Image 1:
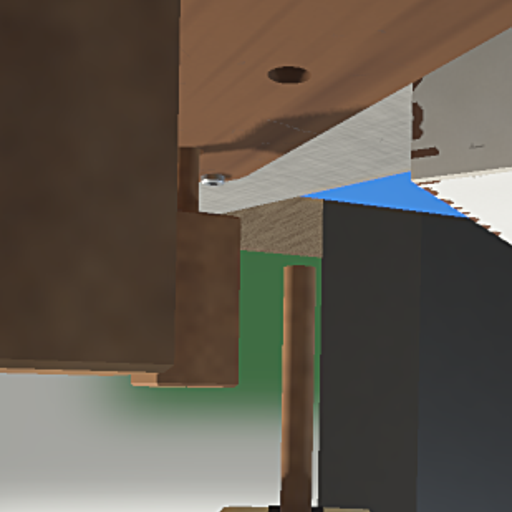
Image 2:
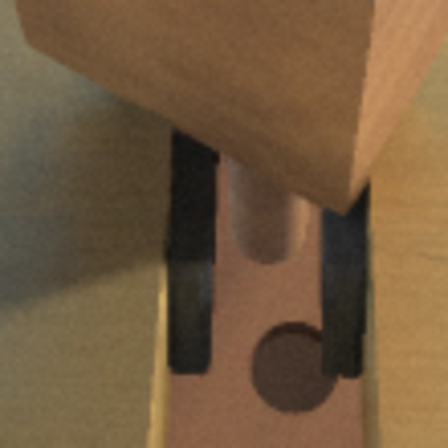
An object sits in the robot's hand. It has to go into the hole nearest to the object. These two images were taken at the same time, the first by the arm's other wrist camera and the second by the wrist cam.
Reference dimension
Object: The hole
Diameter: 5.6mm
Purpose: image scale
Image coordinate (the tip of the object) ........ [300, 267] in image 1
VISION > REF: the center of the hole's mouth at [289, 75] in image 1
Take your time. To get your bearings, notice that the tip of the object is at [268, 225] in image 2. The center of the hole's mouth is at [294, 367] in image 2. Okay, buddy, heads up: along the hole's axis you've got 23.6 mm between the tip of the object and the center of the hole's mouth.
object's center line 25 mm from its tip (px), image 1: [296, 460]
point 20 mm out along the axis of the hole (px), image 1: [286, 234]
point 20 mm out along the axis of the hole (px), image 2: [298, 305]
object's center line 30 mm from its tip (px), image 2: [270, 74]
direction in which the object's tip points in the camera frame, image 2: [0.00, 0.44, 0.90]
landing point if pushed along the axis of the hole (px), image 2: [266, 309]
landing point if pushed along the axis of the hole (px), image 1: [303, 86]

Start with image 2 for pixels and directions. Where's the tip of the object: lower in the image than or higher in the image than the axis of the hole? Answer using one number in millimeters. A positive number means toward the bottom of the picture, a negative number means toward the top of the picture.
-4

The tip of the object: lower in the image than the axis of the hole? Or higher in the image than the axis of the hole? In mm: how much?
higher, 4 mm

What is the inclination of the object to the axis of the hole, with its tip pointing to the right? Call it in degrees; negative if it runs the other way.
0
